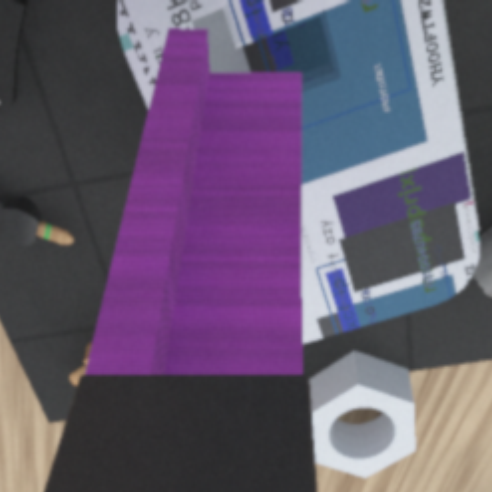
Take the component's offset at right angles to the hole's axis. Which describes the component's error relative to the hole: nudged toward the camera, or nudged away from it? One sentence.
It's nudged away from the camera.

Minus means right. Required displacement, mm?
-5.0 mm

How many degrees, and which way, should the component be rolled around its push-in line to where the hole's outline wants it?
19° counterclockwise.

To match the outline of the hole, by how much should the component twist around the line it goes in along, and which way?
Anticlockwise, 19°.

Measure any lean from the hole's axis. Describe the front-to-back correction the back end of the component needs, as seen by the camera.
Leaning toward the camera

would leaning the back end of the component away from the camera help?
no

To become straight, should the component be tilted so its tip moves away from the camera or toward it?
It should be tilted so its tip moves away from the camera.
